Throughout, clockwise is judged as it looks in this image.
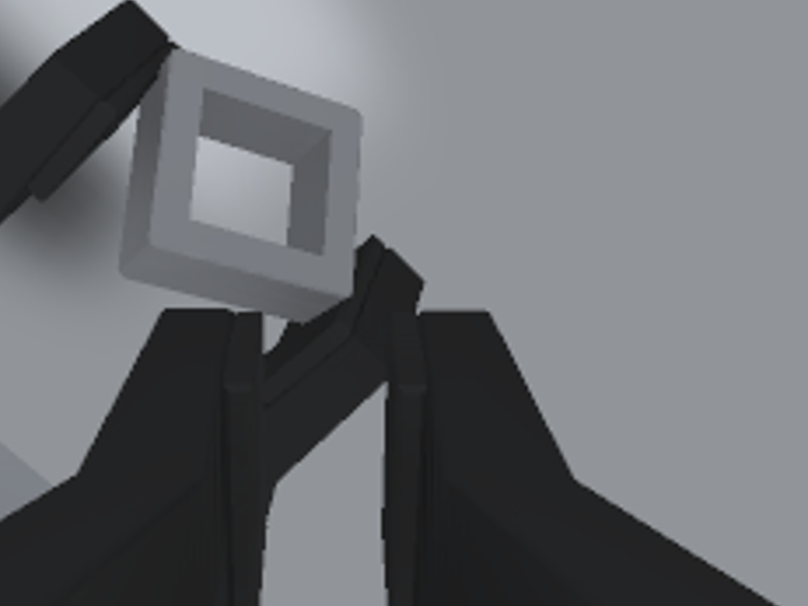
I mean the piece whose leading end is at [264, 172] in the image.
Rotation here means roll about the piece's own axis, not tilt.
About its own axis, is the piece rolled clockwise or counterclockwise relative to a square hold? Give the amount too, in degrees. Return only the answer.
30 degrees counterclockwise
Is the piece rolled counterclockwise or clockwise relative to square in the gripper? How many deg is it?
30 degrees counterclockwise
